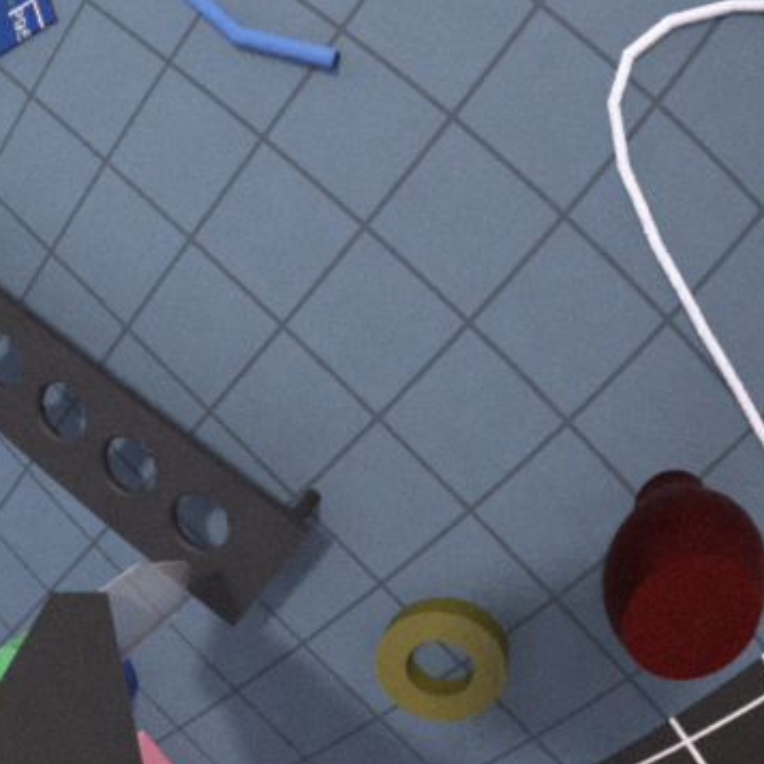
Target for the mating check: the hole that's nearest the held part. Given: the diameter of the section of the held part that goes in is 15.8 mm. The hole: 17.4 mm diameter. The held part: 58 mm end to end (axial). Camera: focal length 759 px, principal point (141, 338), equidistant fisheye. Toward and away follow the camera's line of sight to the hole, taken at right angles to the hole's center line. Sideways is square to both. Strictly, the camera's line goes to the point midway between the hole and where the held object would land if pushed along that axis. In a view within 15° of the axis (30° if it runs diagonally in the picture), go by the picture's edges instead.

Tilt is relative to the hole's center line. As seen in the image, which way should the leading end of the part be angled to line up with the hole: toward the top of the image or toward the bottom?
top
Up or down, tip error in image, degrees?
Down 3°
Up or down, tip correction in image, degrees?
Up 3°
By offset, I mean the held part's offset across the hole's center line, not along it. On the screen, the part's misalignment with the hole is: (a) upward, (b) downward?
(b) downward
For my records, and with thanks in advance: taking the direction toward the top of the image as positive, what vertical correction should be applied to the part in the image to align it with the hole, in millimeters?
+6.1 mm
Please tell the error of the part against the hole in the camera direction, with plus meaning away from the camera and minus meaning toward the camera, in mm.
-4.9 mm
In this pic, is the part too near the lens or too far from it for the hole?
Too near
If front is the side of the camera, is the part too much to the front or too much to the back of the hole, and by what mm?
Too much to the front, 4.9 mm.
